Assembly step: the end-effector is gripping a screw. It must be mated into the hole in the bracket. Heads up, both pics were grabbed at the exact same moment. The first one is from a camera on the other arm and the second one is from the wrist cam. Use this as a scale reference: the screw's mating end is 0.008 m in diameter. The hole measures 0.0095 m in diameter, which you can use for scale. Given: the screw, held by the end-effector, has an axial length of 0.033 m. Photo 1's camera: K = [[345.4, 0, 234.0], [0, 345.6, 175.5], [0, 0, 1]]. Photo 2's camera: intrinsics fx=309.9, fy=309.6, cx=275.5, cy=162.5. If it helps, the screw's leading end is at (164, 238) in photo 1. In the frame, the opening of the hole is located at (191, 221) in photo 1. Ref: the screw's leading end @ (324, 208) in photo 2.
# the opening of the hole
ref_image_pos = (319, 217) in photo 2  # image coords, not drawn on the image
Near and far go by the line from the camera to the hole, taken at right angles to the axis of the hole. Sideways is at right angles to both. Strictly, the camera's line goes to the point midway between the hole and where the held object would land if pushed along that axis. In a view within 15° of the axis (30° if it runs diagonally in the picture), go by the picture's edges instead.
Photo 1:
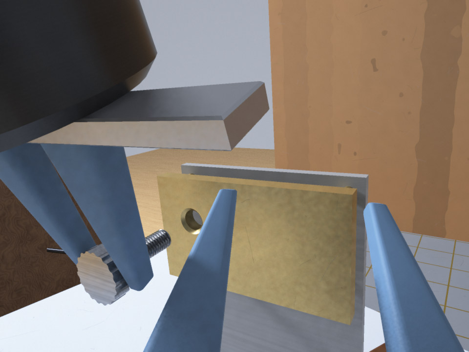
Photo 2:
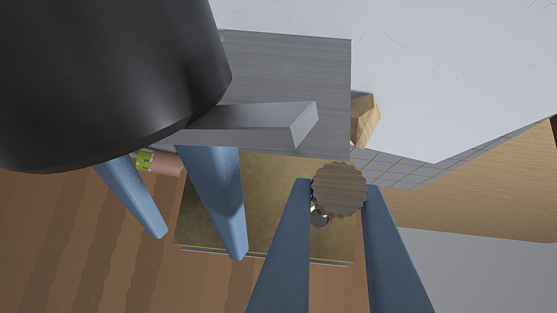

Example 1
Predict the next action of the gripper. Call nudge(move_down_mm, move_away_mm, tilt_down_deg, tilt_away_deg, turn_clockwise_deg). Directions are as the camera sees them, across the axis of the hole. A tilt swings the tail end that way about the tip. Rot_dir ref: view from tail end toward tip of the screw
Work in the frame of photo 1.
nudge(-0.2, 0.3, 0, 0, 0)

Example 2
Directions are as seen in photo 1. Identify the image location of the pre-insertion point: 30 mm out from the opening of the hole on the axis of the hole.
(143, 250)

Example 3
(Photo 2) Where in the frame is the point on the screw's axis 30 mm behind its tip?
(338, 189)

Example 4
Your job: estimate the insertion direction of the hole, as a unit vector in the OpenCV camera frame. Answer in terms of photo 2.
[0.00, 0.36, 0.93]

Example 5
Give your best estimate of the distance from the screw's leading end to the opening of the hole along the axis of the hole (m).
0.019 m

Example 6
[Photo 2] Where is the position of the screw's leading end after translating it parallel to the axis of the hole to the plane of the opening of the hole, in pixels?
(319, 217)

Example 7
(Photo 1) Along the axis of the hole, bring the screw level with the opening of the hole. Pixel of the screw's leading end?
(192, 221)

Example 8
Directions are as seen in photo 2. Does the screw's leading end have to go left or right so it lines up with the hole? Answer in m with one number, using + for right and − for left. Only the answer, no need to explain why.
0.000
